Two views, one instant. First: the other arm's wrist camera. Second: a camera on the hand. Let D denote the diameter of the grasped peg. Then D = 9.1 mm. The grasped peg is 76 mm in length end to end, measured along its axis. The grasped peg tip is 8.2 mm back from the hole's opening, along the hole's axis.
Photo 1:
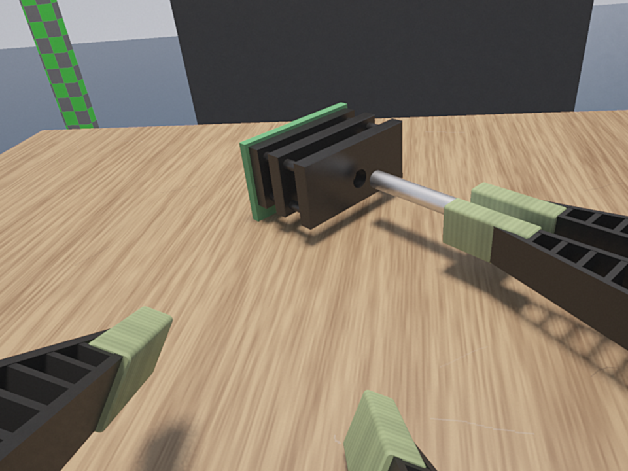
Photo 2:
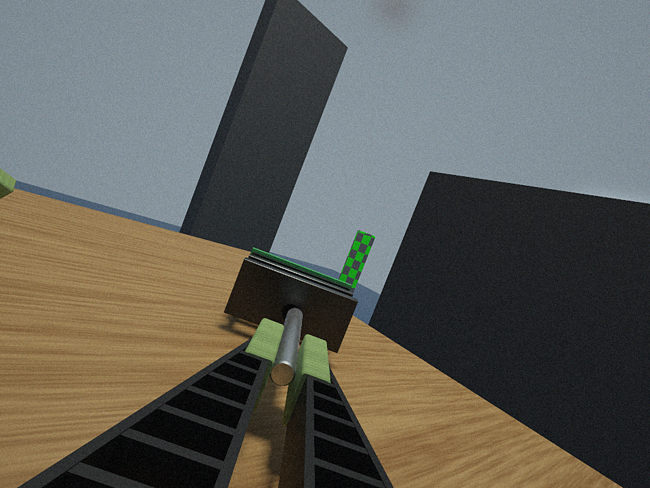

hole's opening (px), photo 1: (359, 178)
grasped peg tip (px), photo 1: (375, 178)
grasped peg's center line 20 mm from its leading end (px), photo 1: (405, 190)
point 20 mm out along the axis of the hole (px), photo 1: (390, 189)
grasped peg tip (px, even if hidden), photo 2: (294, 315)
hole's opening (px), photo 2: (290, 312)
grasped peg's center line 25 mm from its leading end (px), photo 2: (291, 329)
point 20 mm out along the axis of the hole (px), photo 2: (289, 322)
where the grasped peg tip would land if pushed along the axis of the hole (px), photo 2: (295, 311)
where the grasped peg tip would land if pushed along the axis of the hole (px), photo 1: (363, 174)

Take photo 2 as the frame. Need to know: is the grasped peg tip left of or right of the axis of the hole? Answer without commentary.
right

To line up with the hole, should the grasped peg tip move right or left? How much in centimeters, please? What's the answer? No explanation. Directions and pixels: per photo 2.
left, 0.28 cm

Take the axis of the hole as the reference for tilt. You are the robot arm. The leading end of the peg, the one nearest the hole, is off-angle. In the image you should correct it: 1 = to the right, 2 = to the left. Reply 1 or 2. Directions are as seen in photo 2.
2

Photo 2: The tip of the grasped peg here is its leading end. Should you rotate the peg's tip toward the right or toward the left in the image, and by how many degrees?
Toward the left, 2°

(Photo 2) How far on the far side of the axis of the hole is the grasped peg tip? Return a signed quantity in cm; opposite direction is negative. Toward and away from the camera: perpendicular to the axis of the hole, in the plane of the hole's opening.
-0.05

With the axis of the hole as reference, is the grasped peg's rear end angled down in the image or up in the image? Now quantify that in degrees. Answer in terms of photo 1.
down, 1°
